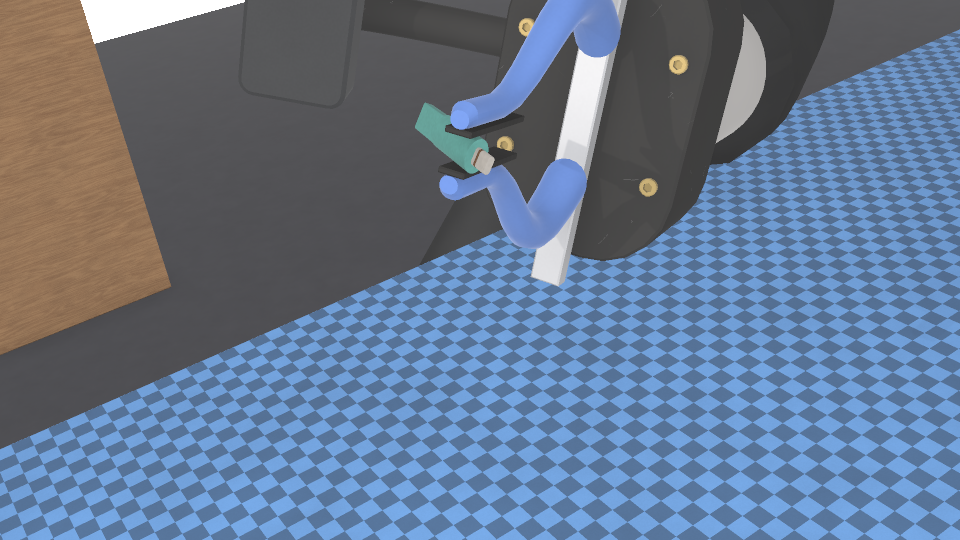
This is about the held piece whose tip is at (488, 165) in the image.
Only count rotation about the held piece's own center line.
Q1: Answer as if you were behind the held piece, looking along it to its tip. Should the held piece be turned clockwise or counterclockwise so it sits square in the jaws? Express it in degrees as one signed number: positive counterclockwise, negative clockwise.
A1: -14.2
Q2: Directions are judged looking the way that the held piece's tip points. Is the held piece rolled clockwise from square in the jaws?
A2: no
